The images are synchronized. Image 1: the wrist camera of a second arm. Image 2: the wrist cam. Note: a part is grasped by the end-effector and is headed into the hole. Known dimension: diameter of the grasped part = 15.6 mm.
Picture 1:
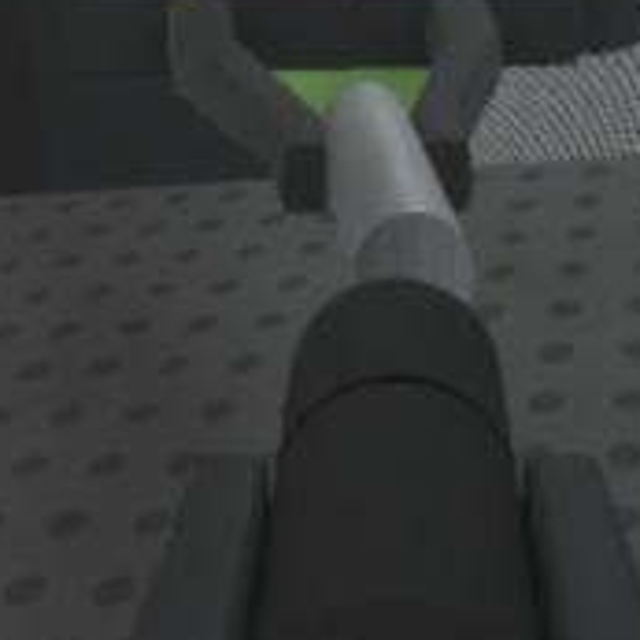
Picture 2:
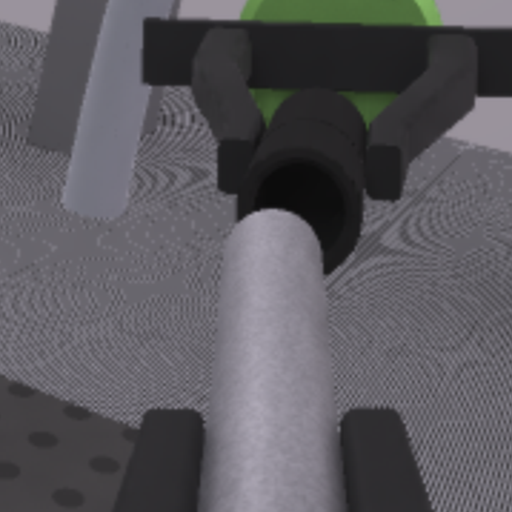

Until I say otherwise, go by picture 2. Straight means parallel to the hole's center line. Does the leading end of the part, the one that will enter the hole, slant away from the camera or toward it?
toward

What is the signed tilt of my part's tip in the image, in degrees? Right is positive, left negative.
-7.2°

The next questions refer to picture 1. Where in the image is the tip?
(412, 276)

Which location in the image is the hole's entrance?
(395, 383)

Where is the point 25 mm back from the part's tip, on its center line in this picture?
(391, 213)

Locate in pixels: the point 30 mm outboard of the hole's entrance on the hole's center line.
(395, 261)

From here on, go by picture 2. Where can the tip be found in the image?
(272, 259)

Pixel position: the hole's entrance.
(298, 213)

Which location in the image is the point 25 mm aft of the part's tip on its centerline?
(272, 342)

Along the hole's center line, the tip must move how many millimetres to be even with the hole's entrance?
24.6 mm

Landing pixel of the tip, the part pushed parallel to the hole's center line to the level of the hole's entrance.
(286, 210)

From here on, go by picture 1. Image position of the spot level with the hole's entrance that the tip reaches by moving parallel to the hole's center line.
(415, 378)

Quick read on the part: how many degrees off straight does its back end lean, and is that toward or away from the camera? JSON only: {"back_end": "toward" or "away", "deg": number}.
{"back_end": "away", "deg": 4.6}

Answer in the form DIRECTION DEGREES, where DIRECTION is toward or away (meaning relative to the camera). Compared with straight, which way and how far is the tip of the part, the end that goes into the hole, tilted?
toward 4.6
